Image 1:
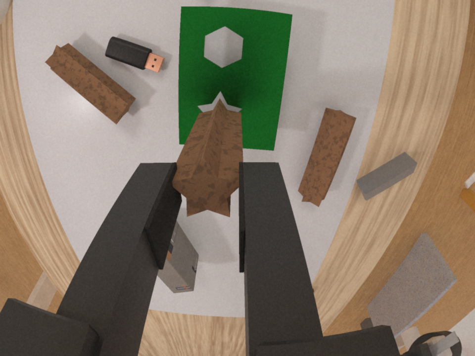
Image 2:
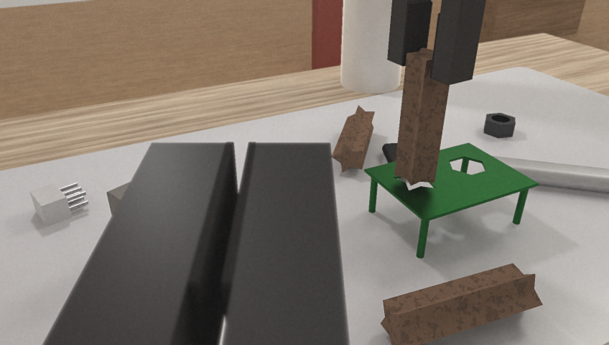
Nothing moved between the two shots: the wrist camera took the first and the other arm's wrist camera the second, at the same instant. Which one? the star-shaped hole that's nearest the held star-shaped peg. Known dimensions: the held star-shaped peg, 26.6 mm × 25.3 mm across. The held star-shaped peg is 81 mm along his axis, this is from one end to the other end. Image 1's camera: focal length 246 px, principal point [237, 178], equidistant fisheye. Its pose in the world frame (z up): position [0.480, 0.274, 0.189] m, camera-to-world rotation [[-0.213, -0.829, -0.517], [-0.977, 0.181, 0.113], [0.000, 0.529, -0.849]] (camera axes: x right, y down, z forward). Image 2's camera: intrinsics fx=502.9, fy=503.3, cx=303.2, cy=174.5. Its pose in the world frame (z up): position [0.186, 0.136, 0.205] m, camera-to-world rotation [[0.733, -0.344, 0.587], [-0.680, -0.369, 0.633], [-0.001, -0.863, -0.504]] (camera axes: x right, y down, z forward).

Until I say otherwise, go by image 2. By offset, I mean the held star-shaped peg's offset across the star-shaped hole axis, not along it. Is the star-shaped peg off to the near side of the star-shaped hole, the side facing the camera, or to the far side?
near
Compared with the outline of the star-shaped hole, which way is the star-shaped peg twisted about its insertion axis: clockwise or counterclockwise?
It's twisted counterclockwise.
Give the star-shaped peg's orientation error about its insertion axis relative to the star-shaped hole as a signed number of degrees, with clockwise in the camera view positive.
-5°
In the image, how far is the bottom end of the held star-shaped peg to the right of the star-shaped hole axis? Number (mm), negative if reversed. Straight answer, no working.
-0.7
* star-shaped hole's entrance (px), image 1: [219, 114]
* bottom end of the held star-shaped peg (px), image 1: [220, 119]
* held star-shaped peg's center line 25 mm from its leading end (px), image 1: [217, 133]
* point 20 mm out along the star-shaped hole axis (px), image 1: [216, 124]
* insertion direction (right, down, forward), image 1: [0.00, -0.53, 0.85]
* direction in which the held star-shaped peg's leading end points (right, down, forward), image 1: [0.00, -0.53, 0.85]
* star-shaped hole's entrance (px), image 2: [416, 179]
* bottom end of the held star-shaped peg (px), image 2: [415, 175]
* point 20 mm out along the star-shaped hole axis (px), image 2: [419, 152]
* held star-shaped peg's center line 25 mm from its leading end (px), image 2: [420, 141]
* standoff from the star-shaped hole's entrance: 3.9 mm
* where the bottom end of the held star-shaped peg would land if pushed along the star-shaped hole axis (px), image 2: [414, 180]
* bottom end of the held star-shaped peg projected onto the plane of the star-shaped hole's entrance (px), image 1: [220, 117]
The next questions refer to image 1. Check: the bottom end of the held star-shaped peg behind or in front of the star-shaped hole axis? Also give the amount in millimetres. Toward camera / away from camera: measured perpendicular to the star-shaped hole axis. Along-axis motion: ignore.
1.7 mm behind
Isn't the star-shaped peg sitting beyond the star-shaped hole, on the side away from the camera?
Yes
